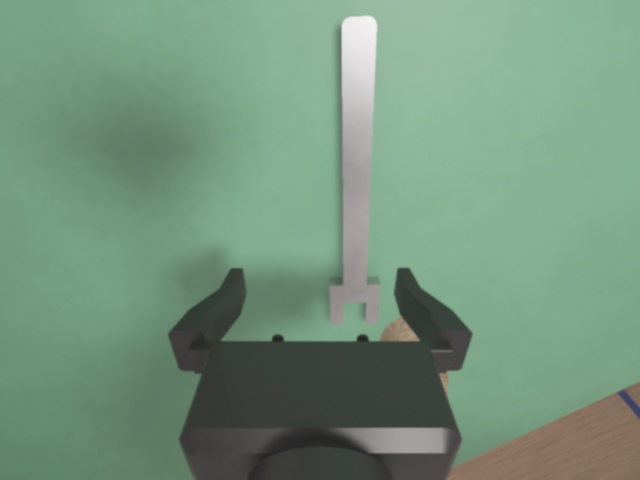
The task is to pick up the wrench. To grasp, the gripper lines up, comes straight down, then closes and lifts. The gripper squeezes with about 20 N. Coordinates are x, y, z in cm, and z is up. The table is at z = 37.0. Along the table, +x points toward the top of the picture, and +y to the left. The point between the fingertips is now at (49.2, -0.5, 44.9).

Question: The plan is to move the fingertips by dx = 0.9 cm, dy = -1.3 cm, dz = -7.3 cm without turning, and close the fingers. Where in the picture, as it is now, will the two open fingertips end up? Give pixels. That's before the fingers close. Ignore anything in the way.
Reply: (280, 210) and (395, 210)

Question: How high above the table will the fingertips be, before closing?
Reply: 0.7 cm

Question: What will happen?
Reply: It's held firmly, and lifts cleanly.

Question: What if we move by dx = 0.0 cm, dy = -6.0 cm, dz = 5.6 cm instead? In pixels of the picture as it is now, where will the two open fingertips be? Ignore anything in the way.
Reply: (363, 365) and (564, 364)

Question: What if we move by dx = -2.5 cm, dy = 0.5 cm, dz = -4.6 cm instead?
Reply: (254, 269) and (371, 269)

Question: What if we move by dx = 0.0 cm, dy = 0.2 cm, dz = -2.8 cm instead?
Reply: (250, 254) and (383, 253)

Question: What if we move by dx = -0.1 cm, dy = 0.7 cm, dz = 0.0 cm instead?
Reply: (233, 282) and (383, 282)
